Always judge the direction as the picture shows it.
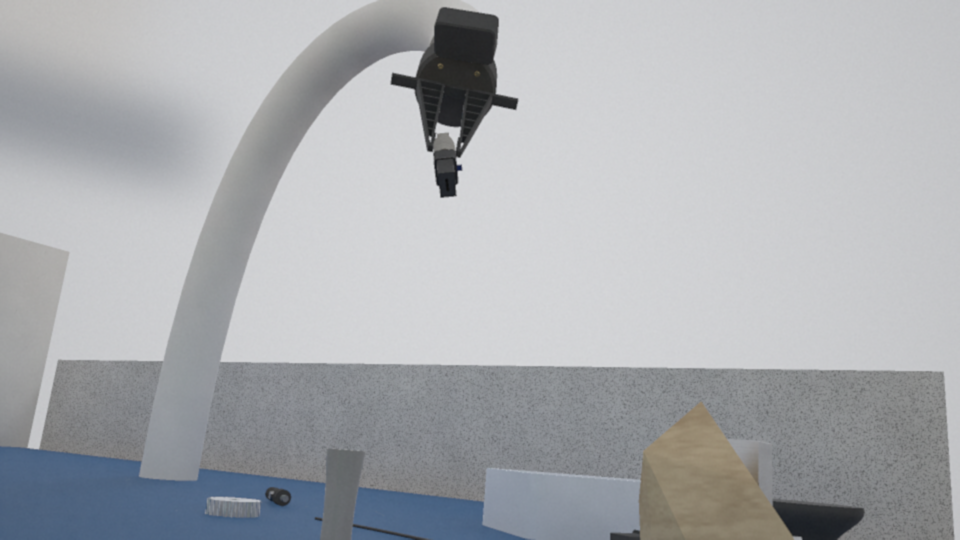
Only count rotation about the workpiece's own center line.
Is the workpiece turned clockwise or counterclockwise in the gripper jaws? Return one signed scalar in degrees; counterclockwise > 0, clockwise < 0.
16
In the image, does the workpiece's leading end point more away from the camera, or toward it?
Toward
